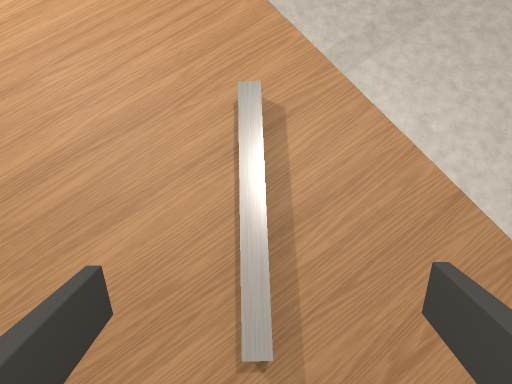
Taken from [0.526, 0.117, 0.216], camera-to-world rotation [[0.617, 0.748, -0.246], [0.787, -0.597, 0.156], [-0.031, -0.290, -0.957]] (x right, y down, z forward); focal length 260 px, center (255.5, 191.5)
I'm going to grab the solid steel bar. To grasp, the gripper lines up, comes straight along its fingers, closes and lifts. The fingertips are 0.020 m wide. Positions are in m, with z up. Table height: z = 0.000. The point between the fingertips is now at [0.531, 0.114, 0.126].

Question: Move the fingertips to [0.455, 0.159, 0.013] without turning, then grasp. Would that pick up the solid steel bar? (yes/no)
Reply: yes
